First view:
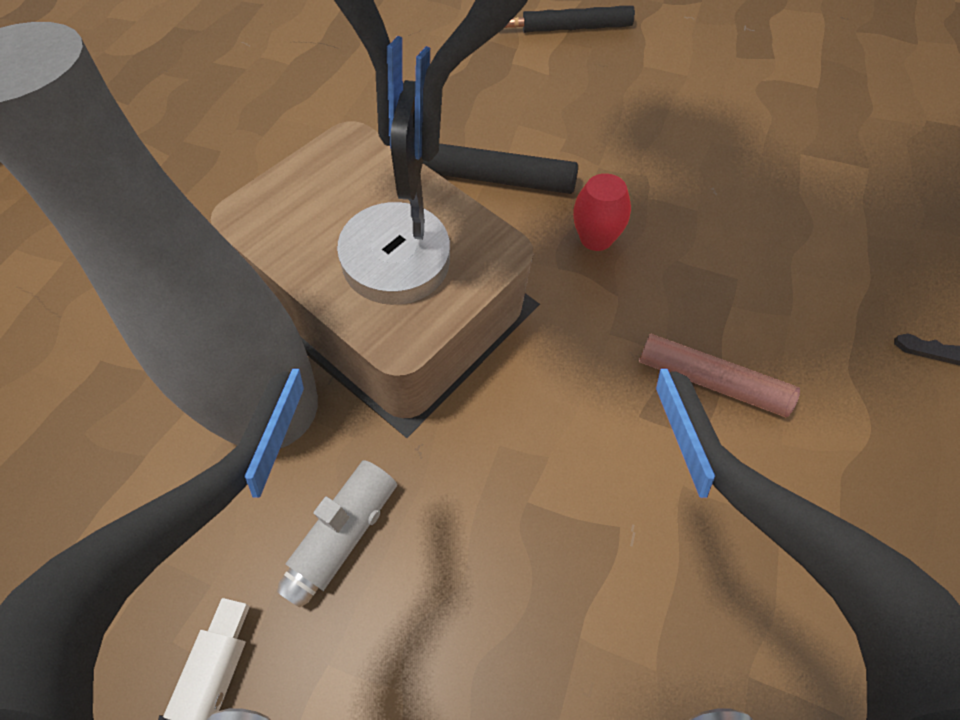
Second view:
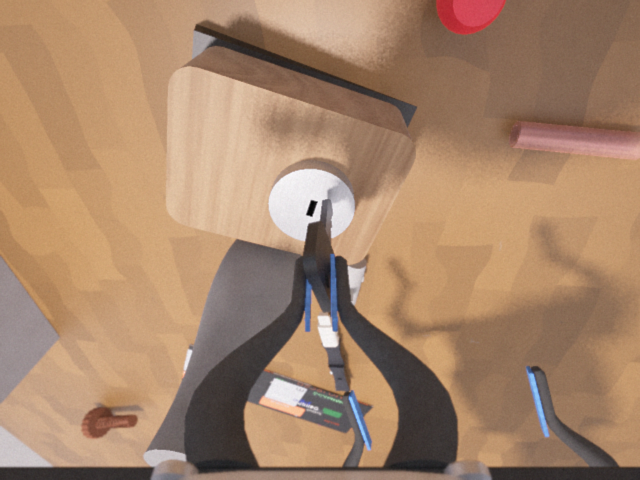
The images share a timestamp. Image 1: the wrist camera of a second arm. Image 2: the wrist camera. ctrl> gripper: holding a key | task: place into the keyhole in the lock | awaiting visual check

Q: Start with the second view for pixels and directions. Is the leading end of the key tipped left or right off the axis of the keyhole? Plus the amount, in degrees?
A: right, 2°
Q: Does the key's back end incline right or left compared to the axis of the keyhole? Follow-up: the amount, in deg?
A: left, 2°
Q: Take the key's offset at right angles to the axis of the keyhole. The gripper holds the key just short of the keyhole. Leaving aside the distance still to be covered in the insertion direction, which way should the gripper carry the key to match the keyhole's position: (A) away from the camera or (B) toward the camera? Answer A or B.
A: A
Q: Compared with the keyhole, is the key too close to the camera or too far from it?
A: Too close
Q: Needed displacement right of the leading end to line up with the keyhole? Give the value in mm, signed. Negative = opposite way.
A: -6
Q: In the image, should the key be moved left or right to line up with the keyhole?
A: Left
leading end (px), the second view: (328, 202)
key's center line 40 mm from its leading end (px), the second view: (321, 283)
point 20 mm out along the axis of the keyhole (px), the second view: (308, 242)
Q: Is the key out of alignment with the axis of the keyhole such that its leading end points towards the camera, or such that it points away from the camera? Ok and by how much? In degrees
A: 0°
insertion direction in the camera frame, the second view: [0.03, -0.64, 0.76]
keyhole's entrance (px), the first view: (394, 244)
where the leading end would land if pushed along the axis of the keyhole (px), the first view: (419, 242)
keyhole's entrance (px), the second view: (311, 208)
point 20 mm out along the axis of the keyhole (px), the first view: (387, 194)
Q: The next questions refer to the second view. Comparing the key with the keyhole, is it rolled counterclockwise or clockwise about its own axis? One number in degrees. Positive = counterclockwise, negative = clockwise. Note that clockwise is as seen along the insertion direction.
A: +34
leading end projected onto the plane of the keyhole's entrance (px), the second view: (328, 199)
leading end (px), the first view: (419, 236)
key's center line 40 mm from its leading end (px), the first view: (406, 116)
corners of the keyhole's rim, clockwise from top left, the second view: (310, 199), (318, 201), (312, 217), (305, 215)
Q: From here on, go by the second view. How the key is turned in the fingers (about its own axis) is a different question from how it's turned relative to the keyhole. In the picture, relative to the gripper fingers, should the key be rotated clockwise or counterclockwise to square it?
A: It should be rotated clockwise.
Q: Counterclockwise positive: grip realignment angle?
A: -17°
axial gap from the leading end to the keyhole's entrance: 2 mm
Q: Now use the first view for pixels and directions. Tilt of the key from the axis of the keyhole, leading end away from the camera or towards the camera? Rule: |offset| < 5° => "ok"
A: ok
